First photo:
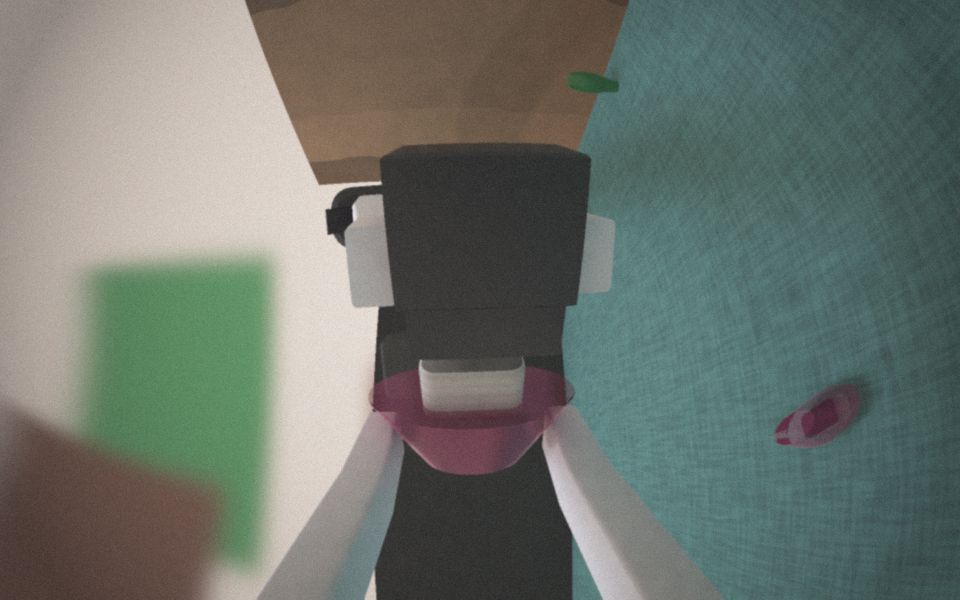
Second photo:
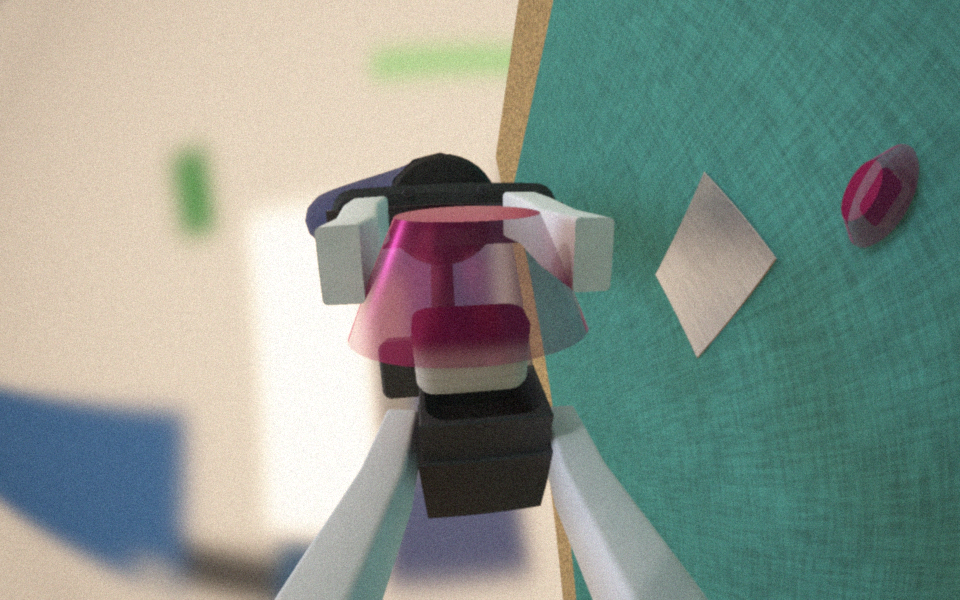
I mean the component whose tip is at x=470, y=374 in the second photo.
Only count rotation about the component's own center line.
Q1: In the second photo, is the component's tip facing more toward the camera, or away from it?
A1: Away
